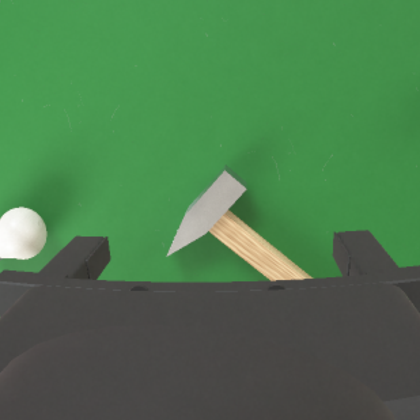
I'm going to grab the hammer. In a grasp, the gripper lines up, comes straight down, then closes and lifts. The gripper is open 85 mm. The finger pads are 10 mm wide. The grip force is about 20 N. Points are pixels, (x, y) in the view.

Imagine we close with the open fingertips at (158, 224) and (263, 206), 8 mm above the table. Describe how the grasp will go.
It's held firmly, and lifts cleanly.
